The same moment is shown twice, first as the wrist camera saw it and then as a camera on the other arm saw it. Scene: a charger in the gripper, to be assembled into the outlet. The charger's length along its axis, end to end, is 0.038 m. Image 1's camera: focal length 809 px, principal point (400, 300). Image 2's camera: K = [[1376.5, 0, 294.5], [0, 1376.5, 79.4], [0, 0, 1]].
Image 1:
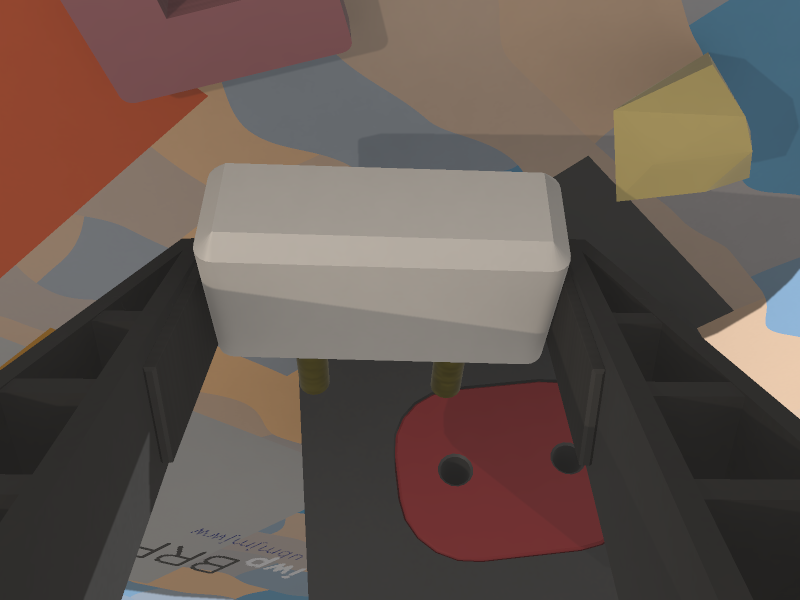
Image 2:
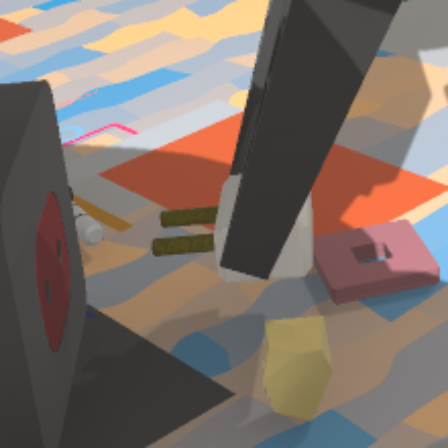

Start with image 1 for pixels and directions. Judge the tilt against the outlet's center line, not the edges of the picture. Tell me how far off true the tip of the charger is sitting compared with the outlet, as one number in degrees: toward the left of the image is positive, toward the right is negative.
2°
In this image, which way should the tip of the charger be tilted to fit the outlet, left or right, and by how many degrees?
Right, 2 degrees
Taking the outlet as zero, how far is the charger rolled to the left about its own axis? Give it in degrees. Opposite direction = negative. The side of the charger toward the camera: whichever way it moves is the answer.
7
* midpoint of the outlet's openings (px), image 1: (512, 463)
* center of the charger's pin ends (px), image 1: (380, 385)
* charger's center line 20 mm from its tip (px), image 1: (381, 303)
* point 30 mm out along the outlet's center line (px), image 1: (536, 368)
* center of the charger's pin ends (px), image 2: (157, 233)
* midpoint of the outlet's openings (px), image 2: (53, 270)
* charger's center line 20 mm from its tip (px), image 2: (236, 226)
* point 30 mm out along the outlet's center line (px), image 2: (181, 257)
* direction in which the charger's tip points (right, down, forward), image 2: [-1.00, 0.09, 0.04]
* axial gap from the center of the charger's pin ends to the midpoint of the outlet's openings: 22.4 mm
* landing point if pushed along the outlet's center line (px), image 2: (67, 241)
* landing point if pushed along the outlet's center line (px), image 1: (382, 453)
